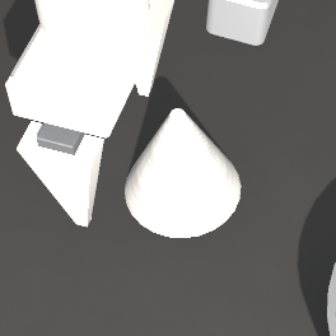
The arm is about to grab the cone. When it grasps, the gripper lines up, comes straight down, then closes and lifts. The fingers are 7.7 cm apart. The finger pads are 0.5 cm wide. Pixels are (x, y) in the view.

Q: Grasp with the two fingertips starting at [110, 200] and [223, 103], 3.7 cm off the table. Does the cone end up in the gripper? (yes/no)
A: yes
